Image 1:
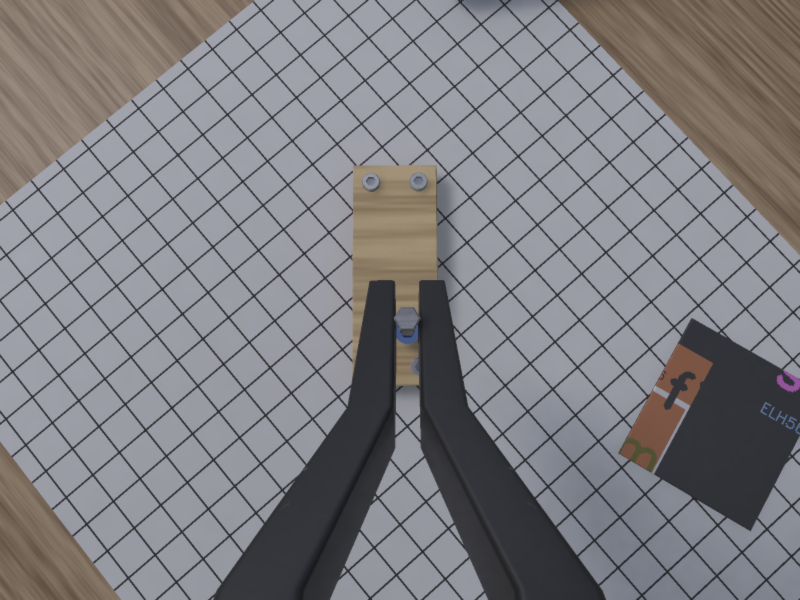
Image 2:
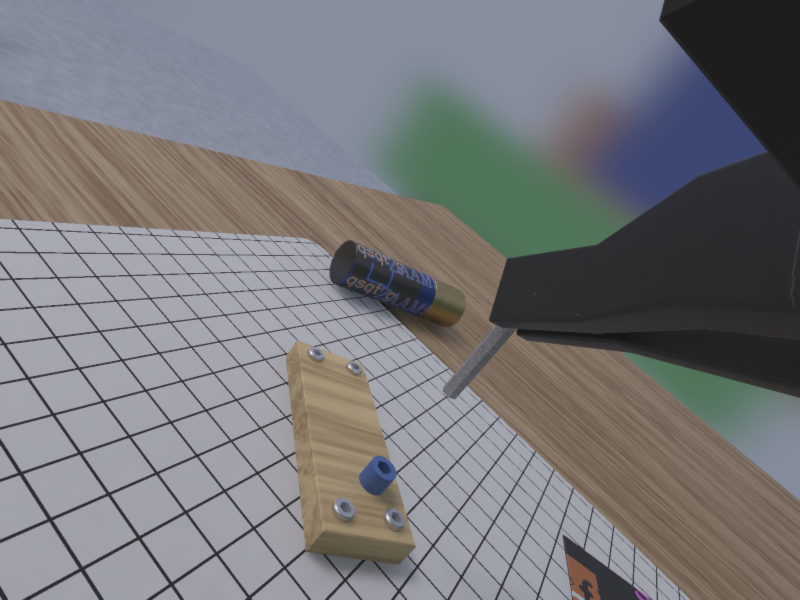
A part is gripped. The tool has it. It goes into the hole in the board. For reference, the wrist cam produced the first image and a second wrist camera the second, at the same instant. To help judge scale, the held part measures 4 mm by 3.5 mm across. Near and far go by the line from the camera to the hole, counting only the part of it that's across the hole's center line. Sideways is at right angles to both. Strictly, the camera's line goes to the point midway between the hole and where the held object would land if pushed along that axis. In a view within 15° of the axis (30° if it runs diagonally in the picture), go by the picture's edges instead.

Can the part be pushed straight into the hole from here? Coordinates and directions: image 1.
Yes. It's lined up and straight, so push it straight in.
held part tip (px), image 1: (407, 327)
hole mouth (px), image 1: (407, 330)
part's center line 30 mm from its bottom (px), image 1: (407, 321)
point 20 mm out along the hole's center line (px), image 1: (407, 328)
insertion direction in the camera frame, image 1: [0.01, 0.09, 1.00]
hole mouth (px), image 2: (384, 467)
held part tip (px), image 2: (448, 393)
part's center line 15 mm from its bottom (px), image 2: (489, 345)
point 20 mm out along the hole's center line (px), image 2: (432, 412)
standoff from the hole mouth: 26.1 mm
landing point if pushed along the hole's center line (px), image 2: (384, 467)
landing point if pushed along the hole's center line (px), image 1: (407, 330)
